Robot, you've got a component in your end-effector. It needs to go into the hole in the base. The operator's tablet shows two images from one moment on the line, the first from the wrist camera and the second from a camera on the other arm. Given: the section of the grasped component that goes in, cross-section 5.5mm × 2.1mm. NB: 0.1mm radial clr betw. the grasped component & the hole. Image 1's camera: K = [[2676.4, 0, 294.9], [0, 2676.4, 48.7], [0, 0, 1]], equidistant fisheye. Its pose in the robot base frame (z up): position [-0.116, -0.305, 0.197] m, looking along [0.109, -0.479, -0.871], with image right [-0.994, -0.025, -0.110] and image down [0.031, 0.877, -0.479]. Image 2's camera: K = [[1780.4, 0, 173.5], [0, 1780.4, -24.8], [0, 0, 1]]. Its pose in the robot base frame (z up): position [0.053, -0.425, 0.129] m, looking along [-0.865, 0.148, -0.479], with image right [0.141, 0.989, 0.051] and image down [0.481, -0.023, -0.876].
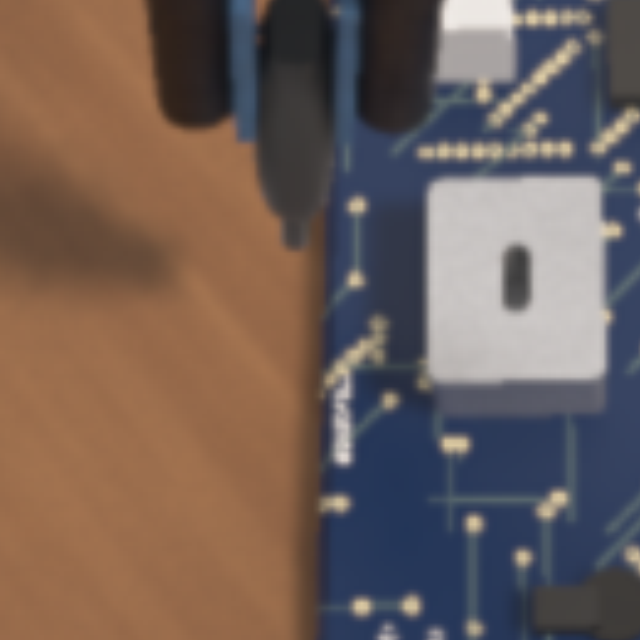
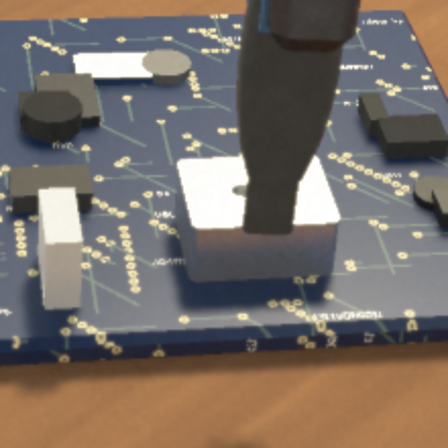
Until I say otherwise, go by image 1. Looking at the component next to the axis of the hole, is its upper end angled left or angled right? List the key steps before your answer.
Tip at (295, 217)
30 mm back along its center line: (295, 45)
If it were straight, that would be at (244, 20)
The difference has a component of 46.6 px right
At about 15.53 px/mm, that's 46.6 / 15.53 = 3.0 mm
Its upper end leans asin(3.0 / 30) = 6° that way, so its tip points left
So: Right
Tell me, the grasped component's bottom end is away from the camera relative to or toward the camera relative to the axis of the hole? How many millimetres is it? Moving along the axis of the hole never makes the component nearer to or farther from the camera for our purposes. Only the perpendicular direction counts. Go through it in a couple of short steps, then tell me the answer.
Image 1: tip at (295, 217), hole at (516, 277)
Image 2: tip at (267, 229), hole at (256, 190)
Let g be the gap along the axis, d the offset away from image 1's camera, and s the offset to the right in image 1
s ≈ -15.5 mm
In image 1 it looks 5.9 mm out along the axis: 0.4 g + 0.91 d + 0.09 s = 5.9
In image 2 it looks -4.0 mm out along the axis: 0.82 g - 0.23 d + 0.53 s = -4.0
Solving: g = 6.6 mm, d = 5.1 mm
So: Away, 5.1 mm
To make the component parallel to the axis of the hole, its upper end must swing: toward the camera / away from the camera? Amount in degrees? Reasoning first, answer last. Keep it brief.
If it were straight, the component would be seen about 26° from end-on
It's seen about 22° from end-on
Its upper end leans 26 - 22 = 4° toward the camera, so its tip points away from the camera
So: Away, 4°
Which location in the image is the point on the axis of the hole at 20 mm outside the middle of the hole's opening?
(505, 161)
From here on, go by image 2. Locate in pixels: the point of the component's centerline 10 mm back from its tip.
(278, 144)
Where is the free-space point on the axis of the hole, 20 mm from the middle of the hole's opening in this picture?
(270, 39)
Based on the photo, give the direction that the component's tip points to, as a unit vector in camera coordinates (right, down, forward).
[-0.10, 0.92, 0.37]
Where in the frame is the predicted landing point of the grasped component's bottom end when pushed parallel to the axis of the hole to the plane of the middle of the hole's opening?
(262, 280)
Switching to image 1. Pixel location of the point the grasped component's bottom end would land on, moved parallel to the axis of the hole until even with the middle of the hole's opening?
(304, 254)
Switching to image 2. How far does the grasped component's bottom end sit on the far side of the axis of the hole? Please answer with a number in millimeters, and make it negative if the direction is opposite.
-16.2
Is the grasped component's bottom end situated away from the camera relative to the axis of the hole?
No
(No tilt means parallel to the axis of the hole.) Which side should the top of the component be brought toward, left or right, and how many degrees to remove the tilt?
Left, 2°
